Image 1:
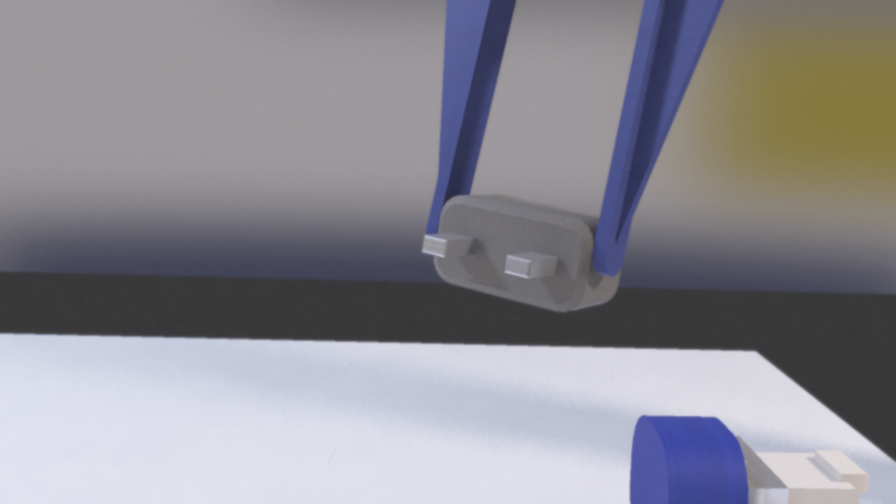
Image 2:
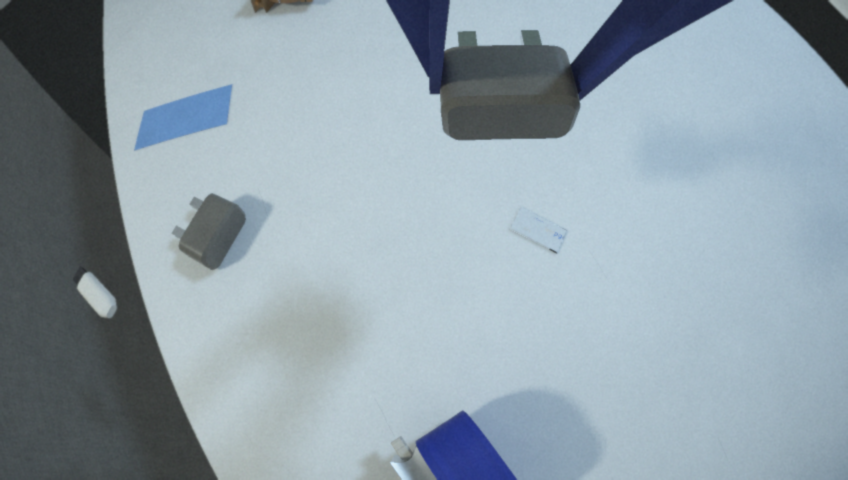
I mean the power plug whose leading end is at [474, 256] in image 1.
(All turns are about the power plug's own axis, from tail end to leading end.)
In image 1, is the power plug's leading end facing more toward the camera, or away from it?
Toward

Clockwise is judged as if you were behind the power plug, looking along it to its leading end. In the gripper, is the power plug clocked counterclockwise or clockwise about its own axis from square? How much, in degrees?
6° counterclockwise
